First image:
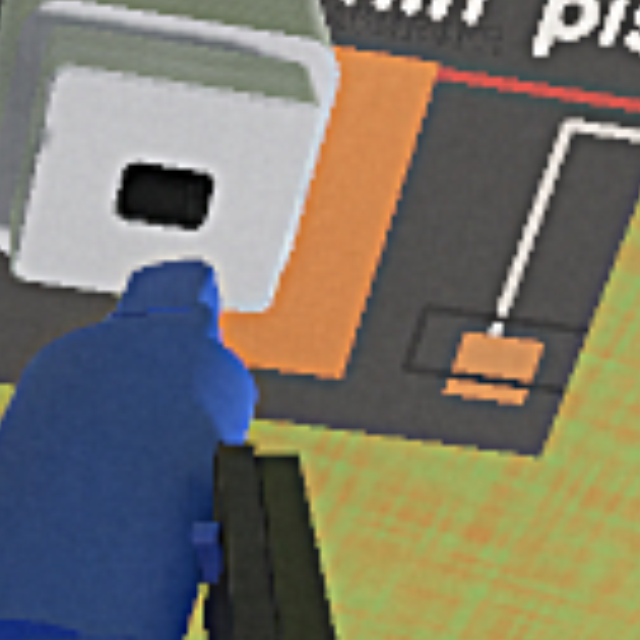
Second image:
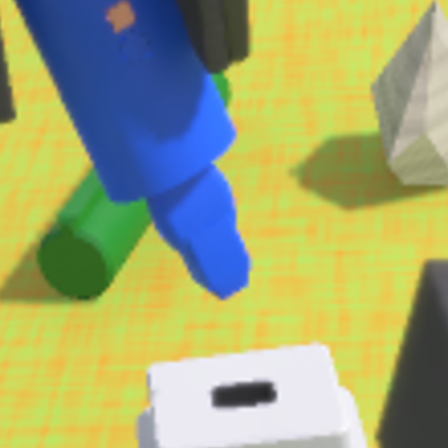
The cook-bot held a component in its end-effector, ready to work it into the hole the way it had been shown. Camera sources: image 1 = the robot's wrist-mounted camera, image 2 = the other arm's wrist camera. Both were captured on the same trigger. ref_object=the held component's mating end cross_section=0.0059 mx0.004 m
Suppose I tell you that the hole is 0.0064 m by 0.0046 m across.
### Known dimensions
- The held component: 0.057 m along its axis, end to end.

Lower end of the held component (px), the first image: (183, 274)
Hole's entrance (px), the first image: (164, 196)
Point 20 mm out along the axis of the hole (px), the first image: (184, 354)
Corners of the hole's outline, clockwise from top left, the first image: (127, 163), (214, 176), (200, 229), (115, 216)
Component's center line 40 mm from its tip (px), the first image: (41, 634)
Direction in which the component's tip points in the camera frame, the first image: [0.21, -0.46, 0.86]
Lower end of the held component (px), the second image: (231, 290)
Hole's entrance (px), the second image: (243, 394)
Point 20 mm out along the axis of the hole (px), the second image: (220, 229)
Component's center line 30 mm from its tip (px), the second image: (117, 48)
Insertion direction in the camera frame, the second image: [0.20, 0.91, 0.36]
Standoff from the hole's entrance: 12 mm
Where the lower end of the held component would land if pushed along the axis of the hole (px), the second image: (244, 388)
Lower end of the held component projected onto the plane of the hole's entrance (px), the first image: (171, 183)
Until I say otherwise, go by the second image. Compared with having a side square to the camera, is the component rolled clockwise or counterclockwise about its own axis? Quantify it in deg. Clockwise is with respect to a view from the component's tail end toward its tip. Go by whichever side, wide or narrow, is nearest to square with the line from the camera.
Hard to tell from this view: probably between 5° counterclockwise and 38° counterclockwise. A closer look or another angle would help.
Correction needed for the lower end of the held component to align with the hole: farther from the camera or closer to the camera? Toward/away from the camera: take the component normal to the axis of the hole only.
Closer
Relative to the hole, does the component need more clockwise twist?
Yes.
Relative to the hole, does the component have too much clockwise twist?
No.
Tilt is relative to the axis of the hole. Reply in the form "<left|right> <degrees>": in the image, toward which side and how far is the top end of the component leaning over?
left 16
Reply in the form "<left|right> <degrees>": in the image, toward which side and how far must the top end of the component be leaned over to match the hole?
right 16
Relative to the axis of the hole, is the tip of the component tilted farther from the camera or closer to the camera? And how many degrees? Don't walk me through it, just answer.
Closer, 1°
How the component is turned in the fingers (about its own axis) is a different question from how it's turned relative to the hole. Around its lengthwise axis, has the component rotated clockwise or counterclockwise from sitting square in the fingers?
Counterclockwise
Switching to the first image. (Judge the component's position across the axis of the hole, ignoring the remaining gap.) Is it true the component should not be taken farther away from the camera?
No
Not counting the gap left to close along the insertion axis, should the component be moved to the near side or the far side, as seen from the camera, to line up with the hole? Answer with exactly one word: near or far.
far
